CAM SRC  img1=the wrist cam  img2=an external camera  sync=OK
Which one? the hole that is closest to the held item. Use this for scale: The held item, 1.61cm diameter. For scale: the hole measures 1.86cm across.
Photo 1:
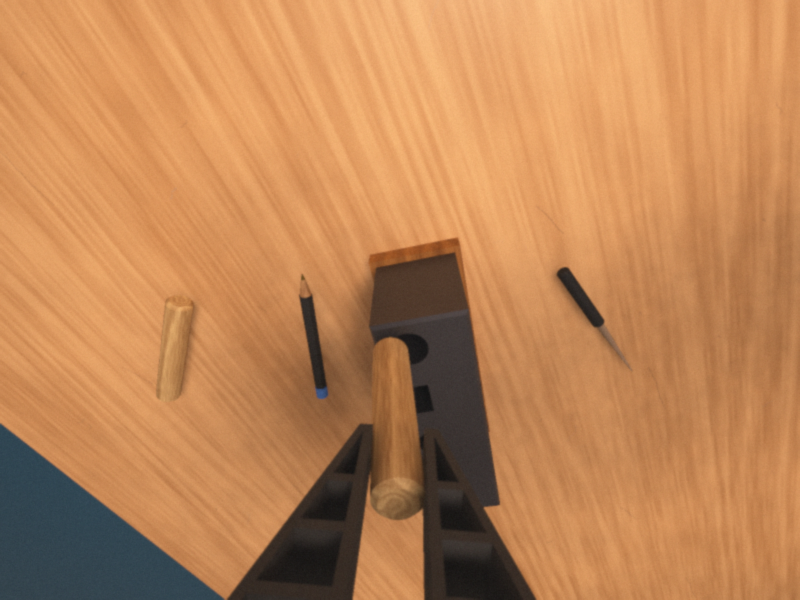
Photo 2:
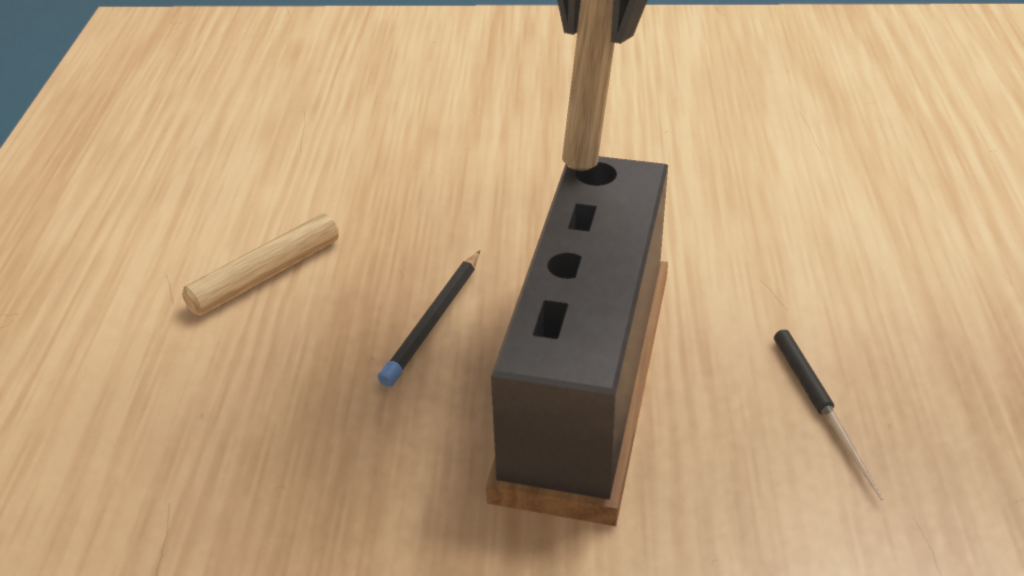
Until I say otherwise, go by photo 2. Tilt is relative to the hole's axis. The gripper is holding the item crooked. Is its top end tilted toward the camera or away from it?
away
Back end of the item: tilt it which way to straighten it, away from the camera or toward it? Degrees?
Toward the camera, 6°
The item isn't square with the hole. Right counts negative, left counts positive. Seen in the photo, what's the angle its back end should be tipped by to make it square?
6°
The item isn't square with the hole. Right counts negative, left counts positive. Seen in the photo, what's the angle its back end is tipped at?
-6°
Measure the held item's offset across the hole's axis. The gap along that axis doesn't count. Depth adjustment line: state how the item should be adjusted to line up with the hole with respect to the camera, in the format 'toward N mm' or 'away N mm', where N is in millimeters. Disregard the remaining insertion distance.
toward 4.1 mm
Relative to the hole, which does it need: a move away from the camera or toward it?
toward
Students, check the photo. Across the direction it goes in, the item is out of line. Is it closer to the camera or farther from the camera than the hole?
Farther
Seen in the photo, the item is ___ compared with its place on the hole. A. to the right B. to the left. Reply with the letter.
B
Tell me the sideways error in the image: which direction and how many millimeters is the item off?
Left, 7.6 mm
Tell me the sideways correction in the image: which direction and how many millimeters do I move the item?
Right, 7.6 mm
